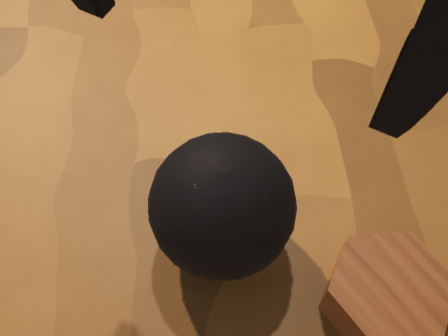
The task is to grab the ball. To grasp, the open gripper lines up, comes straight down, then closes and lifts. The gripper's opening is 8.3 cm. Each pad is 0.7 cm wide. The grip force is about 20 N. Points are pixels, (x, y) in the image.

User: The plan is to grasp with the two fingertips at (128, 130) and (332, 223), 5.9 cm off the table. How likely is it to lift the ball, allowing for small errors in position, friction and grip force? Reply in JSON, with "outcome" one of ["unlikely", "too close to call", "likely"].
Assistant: {"outcome": "unlikely"}
